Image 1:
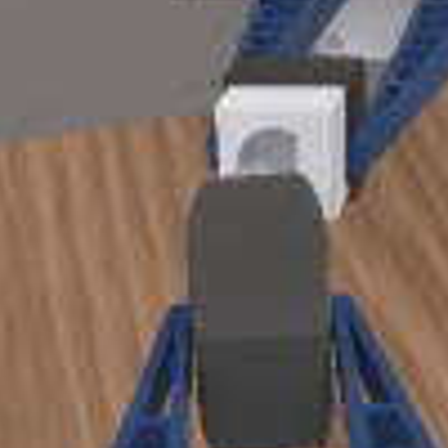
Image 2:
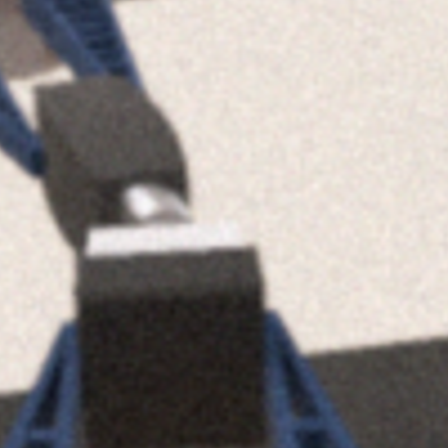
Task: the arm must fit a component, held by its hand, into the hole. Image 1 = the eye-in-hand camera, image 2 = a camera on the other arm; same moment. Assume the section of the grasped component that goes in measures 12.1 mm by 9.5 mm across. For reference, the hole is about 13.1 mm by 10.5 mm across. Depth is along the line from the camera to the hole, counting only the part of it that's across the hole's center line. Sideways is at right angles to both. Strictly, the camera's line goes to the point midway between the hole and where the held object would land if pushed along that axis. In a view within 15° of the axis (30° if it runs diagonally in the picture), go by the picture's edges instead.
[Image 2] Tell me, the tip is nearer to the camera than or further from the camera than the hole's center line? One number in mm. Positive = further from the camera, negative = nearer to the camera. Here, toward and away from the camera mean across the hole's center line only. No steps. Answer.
-0.2
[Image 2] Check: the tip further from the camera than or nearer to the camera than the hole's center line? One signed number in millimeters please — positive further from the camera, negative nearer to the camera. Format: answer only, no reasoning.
-0.2
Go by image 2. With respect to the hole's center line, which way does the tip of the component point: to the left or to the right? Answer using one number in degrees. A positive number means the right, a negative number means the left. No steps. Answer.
13.8
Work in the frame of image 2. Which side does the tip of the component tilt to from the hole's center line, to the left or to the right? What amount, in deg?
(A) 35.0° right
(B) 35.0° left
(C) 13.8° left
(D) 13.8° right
D
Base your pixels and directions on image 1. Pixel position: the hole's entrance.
[275, 165]
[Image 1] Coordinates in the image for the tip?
[254, 199]
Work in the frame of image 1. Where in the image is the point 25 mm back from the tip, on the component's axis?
[257, 264]
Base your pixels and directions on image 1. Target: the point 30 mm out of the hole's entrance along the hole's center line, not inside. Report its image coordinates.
[233, 238]
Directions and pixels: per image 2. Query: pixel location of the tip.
[163, 247]
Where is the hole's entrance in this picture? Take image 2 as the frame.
[166, 292]
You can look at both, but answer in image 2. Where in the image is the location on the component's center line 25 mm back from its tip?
[122, 189]
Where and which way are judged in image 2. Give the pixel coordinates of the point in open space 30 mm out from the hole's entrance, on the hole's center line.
[159, 211]
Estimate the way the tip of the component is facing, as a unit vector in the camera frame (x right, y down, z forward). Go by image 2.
[0.20, 0.47, -0.86]
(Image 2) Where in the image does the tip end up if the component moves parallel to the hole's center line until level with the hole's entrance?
[167, 291]
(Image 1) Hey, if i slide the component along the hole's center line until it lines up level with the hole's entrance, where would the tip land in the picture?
[274, 164]
